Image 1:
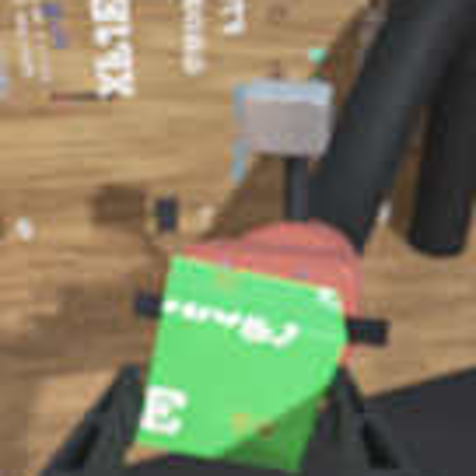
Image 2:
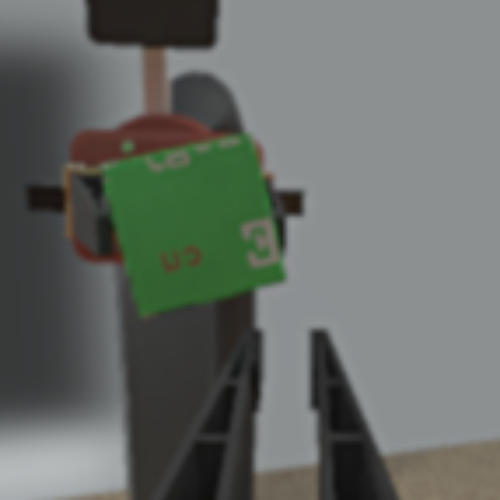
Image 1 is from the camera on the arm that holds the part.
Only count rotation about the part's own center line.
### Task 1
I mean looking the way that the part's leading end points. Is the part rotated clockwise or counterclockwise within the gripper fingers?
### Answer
clockwise
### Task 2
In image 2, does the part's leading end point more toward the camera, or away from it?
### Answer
toward
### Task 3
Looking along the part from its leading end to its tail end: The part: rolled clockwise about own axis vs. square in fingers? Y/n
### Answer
no
